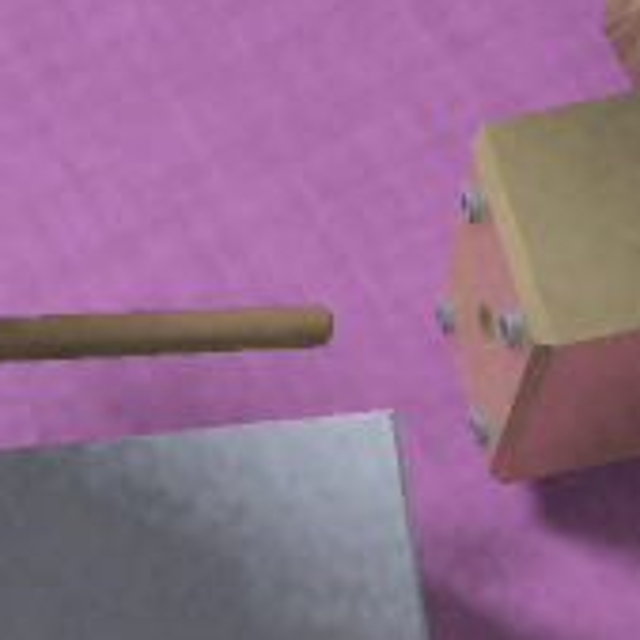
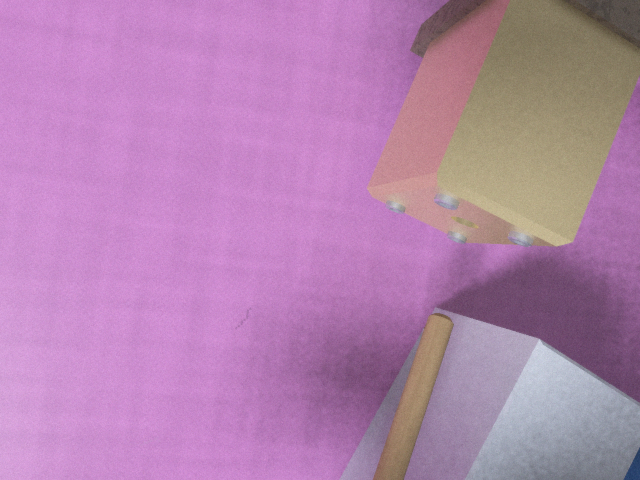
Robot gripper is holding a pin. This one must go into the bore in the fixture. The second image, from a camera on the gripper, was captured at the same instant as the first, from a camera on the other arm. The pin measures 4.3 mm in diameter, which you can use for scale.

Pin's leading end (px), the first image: (328, 325)
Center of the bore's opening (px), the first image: (486, 324)
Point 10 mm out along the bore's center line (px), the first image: (394, 344)
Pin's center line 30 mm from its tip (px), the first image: (35, 338)
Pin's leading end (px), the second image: (442, 316)
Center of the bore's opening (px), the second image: (464, 222)
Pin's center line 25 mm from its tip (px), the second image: (392, 467)
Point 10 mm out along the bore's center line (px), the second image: (443, 273)
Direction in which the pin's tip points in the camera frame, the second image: [0.37, -0.87, 0.33]
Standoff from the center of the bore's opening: 17.4 mm
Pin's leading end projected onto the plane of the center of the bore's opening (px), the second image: (482, 221)
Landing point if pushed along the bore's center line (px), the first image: (494, 289)

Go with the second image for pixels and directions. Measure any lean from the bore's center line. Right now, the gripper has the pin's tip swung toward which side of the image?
Left

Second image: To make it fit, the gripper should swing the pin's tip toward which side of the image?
Right

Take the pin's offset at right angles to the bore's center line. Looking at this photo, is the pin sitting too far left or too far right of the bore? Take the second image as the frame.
It's sitting too far right.

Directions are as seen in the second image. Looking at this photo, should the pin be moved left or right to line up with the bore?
It should be moved left.

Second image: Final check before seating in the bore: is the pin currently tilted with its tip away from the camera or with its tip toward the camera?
It is tilted with its tip 14° away from the camera.

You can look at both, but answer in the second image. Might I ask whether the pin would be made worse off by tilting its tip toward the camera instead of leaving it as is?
No

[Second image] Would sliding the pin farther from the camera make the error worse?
No

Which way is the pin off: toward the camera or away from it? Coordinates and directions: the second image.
Toward the camera, 6.2 mm.

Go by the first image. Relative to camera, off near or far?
Near

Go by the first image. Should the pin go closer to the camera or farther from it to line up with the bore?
Farther

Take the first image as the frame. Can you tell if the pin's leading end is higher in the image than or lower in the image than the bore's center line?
Higher
